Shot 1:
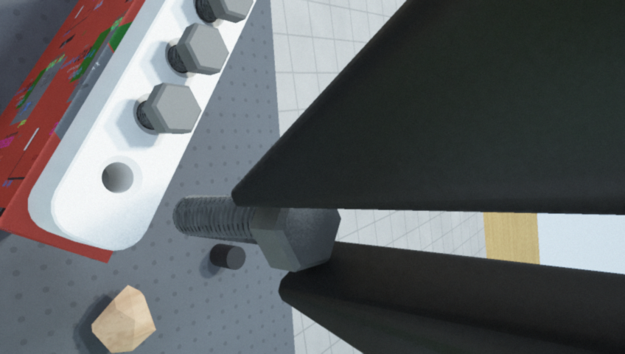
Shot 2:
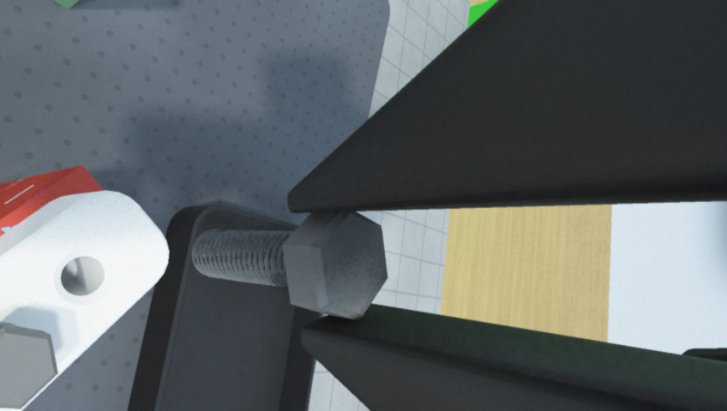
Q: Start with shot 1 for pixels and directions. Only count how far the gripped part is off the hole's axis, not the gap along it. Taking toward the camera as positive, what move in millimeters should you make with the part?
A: -2.6 mm

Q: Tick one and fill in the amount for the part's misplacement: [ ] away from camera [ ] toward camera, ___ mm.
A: Toward camera, 2.6 mm

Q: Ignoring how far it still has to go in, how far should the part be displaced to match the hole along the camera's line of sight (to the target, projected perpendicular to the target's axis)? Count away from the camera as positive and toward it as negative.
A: +2.6 mm

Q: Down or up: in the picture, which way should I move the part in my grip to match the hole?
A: up

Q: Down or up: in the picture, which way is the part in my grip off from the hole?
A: down
